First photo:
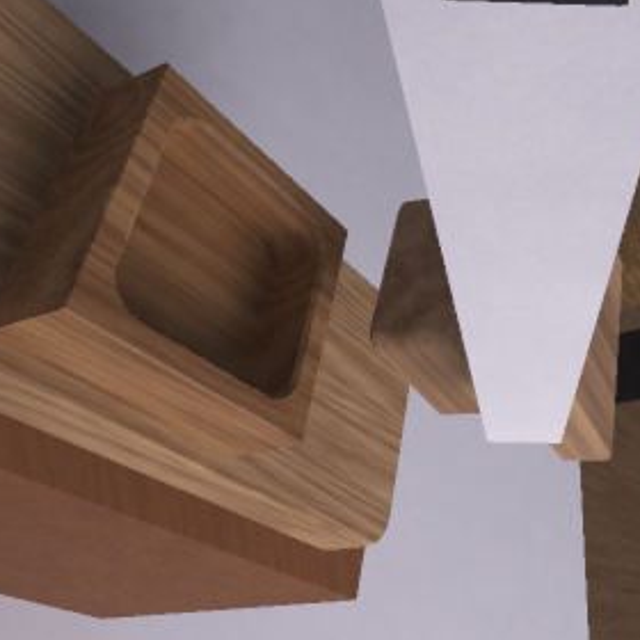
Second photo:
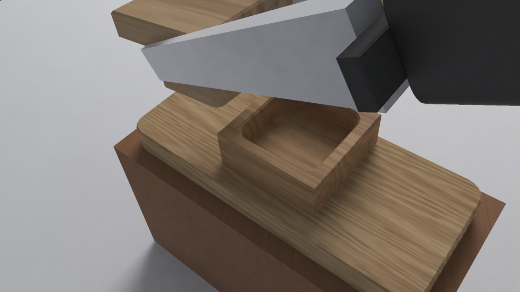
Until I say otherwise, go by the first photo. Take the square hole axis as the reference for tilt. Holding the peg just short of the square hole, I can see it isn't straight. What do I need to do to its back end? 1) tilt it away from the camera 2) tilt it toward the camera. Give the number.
2

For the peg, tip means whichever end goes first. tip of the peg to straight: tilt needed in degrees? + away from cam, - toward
+4°

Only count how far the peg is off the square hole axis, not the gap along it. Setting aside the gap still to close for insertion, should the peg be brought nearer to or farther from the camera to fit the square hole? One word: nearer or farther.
nearer

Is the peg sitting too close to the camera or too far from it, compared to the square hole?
Too far

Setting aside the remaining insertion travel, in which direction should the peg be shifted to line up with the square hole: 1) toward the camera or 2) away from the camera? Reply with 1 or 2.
1

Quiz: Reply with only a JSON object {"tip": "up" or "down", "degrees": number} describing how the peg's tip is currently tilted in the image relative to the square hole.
{"tip": "up", "degrees": 7}

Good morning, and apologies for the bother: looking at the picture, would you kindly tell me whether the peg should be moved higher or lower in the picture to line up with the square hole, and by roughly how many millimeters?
Higher, by 20.3 mm

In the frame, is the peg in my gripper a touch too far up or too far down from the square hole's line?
down
